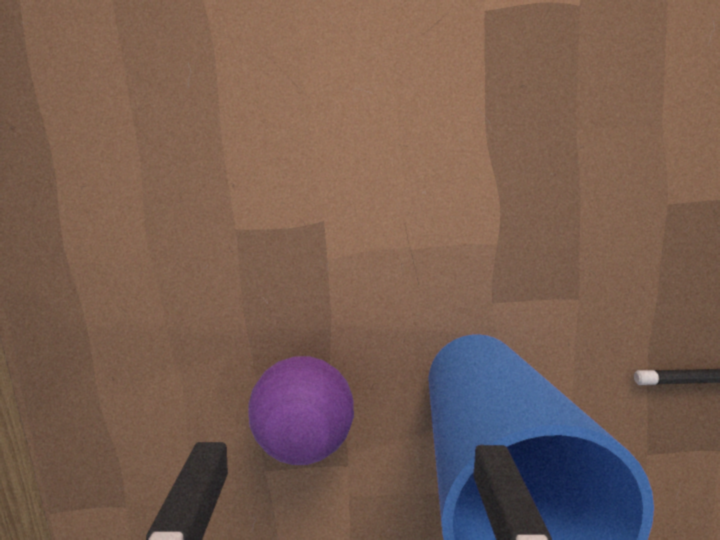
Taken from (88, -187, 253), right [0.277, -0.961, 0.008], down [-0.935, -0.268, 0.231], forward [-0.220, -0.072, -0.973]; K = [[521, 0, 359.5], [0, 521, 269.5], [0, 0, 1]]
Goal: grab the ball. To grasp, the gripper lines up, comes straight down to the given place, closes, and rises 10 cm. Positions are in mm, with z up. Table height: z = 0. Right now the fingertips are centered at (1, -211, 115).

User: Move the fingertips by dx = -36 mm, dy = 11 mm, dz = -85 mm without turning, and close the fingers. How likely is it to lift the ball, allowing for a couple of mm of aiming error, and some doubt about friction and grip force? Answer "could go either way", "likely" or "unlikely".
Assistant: likely

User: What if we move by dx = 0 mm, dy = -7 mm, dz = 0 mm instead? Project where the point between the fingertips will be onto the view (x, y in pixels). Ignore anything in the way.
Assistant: (373, 465)
